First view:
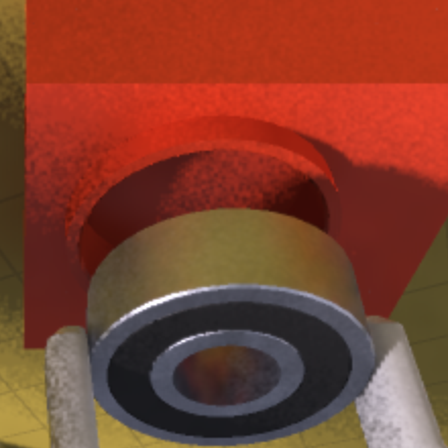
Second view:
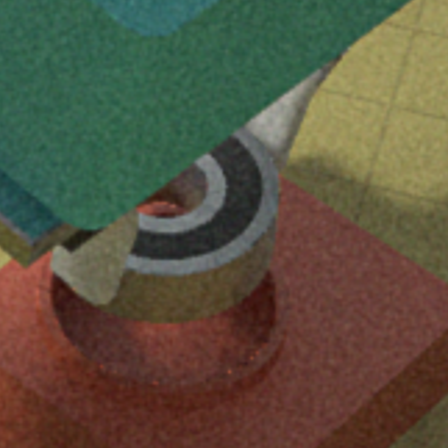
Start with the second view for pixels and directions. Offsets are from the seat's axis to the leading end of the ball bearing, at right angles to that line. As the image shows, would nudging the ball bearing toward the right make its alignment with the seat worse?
No
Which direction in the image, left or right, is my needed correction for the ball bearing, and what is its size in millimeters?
Right, 1.9 mm
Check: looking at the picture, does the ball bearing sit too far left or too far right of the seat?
Too far left
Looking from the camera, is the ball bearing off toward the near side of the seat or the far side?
Far side
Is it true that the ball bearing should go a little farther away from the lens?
No
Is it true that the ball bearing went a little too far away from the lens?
Yes
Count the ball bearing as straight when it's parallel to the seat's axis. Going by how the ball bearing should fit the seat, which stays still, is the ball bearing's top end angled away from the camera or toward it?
The top end is angled 2 degrees toward the camera.
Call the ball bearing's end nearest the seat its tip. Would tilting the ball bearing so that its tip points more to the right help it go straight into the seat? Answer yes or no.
no
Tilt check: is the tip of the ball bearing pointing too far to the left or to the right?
right
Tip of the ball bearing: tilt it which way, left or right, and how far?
3° to the left
